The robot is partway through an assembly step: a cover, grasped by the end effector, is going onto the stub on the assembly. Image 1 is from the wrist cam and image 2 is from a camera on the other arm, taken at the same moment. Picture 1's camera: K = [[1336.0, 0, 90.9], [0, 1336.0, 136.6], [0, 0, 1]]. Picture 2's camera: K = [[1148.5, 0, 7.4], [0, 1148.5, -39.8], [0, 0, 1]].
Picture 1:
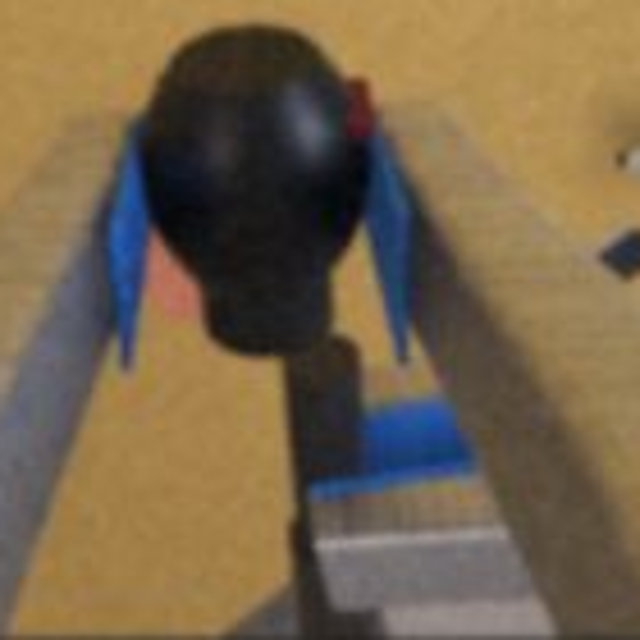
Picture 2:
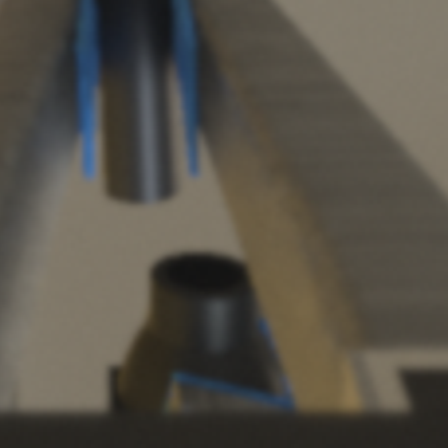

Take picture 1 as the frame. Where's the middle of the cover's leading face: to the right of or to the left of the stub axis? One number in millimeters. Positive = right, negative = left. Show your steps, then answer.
Leading end at (268, 316), stub at (320, 358)
Gap along the axis ≈ 16.3 mm
Pushed straight on, it lands at (277, 409)
Its miss has a component of 47.7 px left
Scale that way ≈ 7.52 px/mm
Offset = 47.7 / 7.52 = 6.3 mm
So: -6.3
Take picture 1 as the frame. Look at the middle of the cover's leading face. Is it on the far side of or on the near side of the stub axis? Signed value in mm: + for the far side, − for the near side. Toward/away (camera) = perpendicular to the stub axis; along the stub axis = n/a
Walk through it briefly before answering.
Picture 1: leading end at (268, 316), stub at (320, 358)
Picture 2: leading end at (203, 273), stub at (141, 189)
Let g be the gap along the axis, d the offset away from picture 1's camera, and s the offset to the right in picture 1
s ≈ -6.3 mm
In picture 1 it looks 5.4 mm out along the axis: 0.72 g + 0.69 d + 0.02 s = 5.4
In picture 2 it looks 8.8 mm across the axis (right is positive): -1.0 d + 0.04 s = 8.8
Solving: g = 16.3 mm, d = -9.1 mm
So: -9.1
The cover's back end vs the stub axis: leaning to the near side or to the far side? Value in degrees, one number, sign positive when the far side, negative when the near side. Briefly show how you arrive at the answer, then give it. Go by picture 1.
Leading end at (268, 316)
30 mm back along its center line: (248, 110)
If it were straight, that would be at (249, 116)
The difference has a component of 6.1 px to the far side
At about 4.83 px/mm, that's 6.1 / 4.83 = 1.3 mm
Its back end leans asin(1.3 / 30) = 2° that way, so its leading end points to the near side
So: 2
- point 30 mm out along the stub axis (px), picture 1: (308, 181)
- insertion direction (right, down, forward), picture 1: [0.15, 0.82, 0.55]
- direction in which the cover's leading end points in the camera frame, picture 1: [0.14, 0.85, 0.51]
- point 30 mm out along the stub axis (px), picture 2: (149, 379)
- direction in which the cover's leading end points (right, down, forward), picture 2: [-0.02, -0.98, -0.18]
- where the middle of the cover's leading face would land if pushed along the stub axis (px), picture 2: (200, 171)
